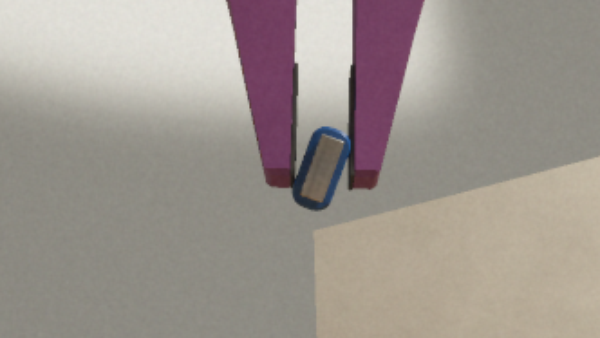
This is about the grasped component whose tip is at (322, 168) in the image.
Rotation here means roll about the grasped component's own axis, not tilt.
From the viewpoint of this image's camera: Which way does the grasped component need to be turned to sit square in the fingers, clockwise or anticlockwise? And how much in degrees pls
Anticlockwise, 19°

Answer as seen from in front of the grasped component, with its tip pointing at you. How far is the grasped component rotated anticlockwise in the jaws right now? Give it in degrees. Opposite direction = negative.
-19

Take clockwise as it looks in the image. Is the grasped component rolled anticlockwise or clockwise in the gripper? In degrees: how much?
Clockwise, 19°

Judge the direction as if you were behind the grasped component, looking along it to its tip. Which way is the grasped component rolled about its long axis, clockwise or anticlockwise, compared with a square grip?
Anticlockwise
